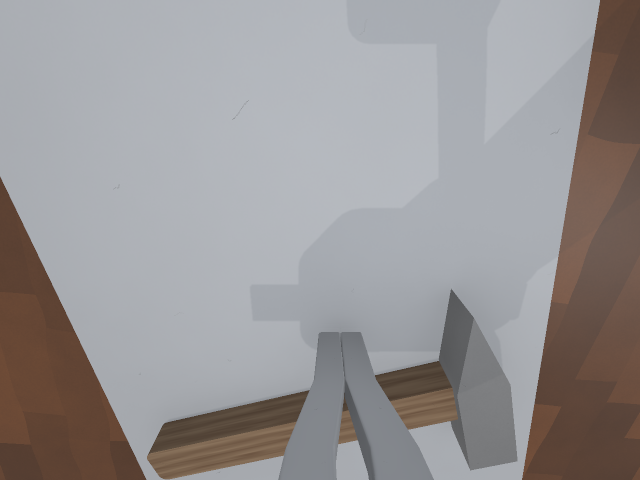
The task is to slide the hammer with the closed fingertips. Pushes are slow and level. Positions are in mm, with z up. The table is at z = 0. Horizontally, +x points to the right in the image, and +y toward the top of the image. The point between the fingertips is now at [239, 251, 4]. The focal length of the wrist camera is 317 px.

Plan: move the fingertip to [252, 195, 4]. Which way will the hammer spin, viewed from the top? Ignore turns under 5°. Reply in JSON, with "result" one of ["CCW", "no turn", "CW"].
{"result": "CCW"}
